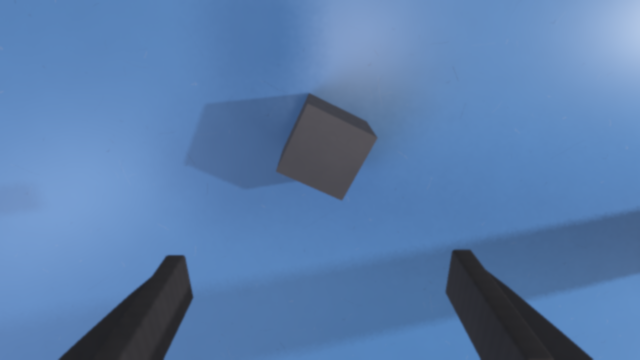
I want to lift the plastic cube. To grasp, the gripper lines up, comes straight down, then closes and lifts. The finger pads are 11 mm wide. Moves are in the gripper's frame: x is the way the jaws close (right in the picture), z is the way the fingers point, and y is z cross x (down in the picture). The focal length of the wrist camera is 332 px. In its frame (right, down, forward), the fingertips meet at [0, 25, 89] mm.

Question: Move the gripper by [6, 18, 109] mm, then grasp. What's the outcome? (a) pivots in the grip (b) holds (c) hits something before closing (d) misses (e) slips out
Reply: e

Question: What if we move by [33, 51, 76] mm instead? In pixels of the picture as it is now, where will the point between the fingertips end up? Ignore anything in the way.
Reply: [380, 260]

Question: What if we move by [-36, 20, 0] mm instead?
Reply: [194, 332]

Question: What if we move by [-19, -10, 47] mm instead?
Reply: [269, 175]

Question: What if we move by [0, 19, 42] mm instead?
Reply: [318, 247]

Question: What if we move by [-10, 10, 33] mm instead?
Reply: [292, 238]

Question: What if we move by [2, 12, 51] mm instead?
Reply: [322, 219]

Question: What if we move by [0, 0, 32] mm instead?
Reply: [318, 217]

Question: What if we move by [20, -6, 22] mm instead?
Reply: [381, 212]
